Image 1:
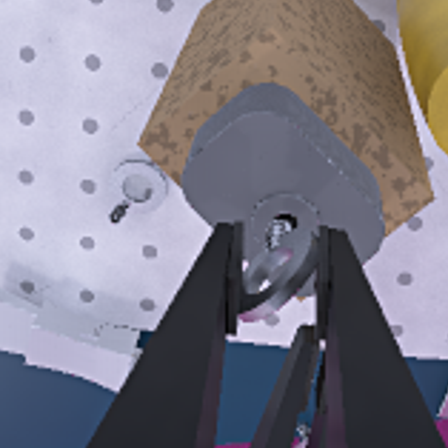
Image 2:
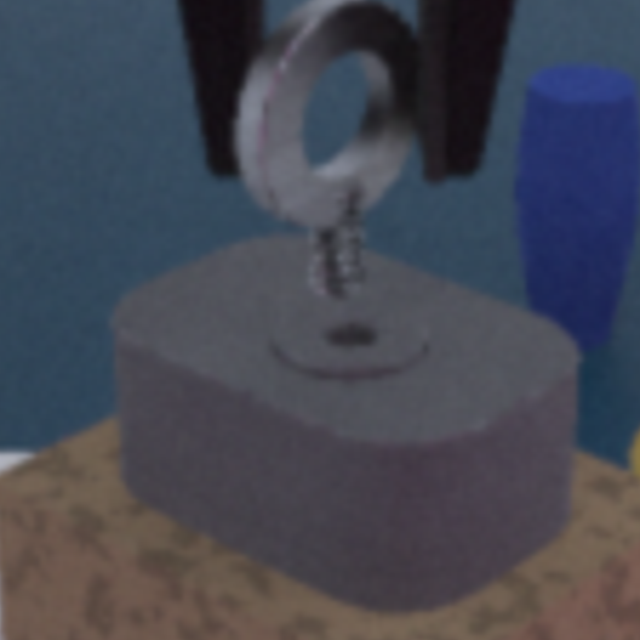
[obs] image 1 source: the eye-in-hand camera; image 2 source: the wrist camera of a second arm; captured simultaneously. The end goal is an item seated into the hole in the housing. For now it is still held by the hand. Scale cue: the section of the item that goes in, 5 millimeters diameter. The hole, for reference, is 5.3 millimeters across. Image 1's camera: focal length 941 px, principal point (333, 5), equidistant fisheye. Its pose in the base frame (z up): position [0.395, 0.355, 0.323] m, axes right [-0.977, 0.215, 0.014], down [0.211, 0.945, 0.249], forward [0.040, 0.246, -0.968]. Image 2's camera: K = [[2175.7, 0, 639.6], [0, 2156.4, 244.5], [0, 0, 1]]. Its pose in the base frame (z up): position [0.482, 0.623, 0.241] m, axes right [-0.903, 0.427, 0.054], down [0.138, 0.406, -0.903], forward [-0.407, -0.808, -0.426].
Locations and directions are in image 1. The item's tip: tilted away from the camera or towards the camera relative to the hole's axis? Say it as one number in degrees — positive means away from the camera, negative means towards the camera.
-1.4
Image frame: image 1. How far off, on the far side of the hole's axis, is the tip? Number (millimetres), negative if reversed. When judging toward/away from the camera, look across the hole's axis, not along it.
-1.3
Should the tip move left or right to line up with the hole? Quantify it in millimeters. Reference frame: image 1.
Right, 1.2 mm
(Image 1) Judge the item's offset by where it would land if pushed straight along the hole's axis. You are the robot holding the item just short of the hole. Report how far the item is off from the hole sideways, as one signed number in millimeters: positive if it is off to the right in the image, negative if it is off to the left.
-1.2 mm
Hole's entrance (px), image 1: (285, 225)
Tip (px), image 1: (279, 228)
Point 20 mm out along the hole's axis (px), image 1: (281, 272)
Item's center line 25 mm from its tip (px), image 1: (272, 293)
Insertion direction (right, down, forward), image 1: [-0.01, -0.25, 0.97]
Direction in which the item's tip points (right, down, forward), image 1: [0.00, -0.27, 0.96]
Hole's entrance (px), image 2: (350, 331)
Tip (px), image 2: (338, 286)
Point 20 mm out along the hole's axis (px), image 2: (350, 139)
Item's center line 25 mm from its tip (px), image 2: (334, 43)
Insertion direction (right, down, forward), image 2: [-0.05, 0.90, 0.43]
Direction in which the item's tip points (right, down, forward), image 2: [-0.05, 0.89, 0.45]
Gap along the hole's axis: 4.2 mm
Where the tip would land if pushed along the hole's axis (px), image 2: (338, 325)
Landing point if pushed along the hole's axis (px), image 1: (280, 219)
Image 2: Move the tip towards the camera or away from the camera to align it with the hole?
Towards
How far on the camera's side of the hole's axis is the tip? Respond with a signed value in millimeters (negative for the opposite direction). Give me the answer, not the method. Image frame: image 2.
-1.3
